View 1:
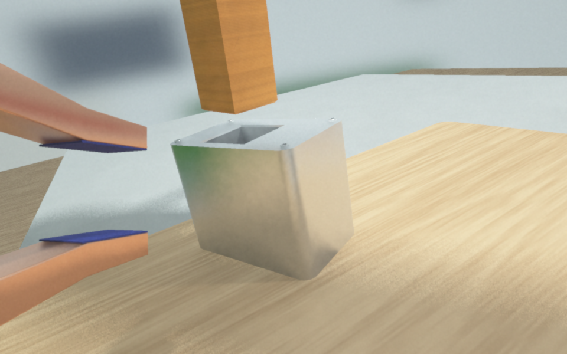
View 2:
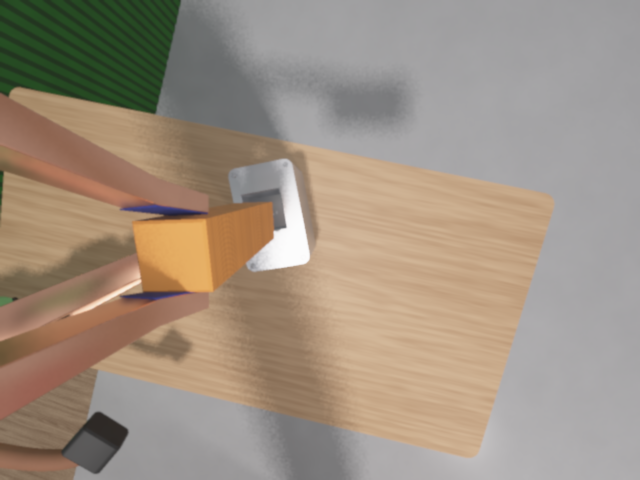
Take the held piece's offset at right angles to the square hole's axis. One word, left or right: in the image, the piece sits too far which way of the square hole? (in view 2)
left
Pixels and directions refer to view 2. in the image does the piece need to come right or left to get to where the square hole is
right
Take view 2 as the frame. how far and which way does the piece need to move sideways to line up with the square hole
2.5 mm right
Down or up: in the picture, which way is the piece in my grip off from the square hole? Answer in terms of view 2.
down
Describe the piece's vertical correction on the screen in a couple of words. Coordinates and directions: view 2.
Move it up
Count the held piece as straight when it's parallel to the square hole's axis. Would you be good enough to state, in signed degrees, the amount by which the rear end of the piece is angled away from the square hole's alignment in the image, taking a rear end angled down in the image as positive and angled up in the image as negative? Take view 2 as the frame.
+4.0°
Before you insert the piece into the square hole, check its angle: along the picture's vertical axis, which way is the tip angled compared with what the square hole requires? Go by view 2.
Up
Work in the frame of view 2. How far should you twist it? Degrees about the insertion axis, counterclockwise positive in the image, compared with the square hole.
+8.5
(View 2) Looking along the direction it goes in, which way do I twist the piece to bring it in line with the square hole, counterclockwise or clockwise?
Twist it 8.5° counterclockwise.
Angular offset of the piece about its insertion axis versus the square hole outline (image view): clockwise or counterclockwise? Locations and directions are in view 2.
clockwise
